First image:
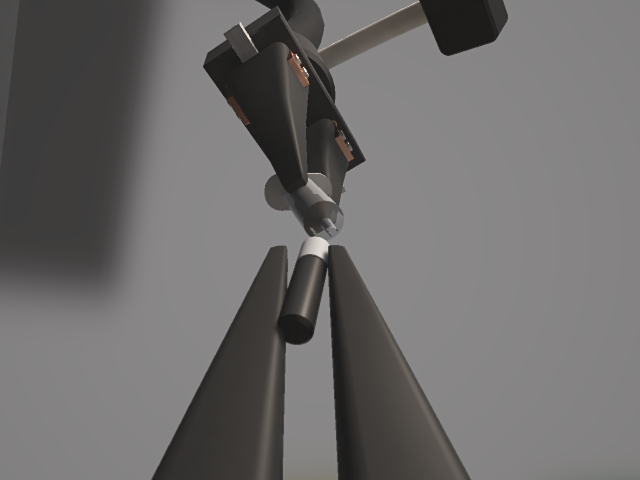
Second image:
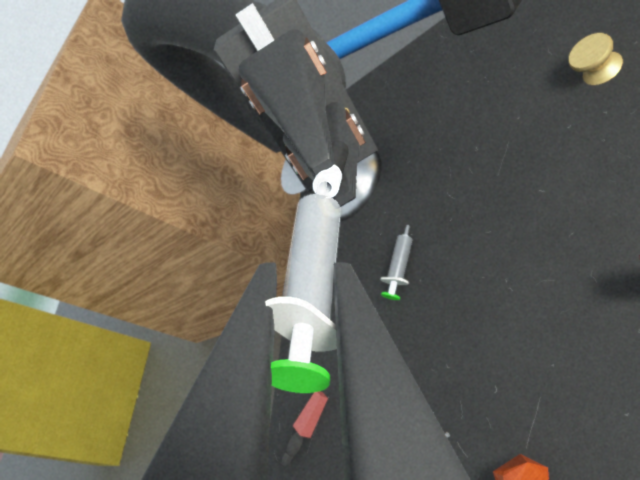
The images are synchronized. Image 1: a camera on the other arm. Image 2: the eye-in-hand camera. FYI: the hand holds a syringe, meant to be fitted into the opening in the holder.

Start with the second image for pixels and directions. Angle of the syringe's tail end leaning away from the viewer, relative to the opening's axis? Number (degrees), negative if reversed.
21
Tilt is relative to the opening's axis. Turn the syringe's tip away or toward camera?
away
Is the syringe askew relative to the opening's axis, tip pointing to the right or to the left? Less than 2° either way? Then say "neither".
left
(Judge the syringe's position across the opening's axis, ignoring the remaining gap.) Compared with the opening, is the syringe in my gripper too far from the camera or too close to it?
It's too close to the camera.
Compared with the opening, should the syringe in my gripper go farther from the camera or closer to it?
It should go farther from the camera.
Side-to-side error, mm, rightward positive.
-1.7 mm
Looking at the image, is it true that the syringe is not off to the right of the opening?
Yes
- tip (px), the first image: x=333, y=232
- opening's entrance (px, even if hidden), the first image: x=316, y=249
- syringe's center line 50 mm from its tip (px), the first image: x=302, y=195
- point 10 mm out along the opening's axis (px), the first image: x=320, y=234
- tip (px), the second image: x=322, y=180
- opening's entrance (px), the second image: x=325, y=187
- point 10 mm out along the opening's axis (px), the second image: x=321, y=198
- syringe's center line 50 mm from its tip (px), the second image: x=306, y=304
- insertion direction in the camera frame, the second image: [0.14, -0.49, 0.86]
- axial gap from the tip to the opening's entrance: 7.1 mm
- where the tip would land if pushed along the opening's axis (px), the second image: x=325, y=173
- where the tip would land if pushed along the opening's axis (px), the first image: x=331, y=243
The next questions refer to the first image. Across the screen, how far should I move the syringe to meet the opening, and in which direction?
4.2 mm to the left
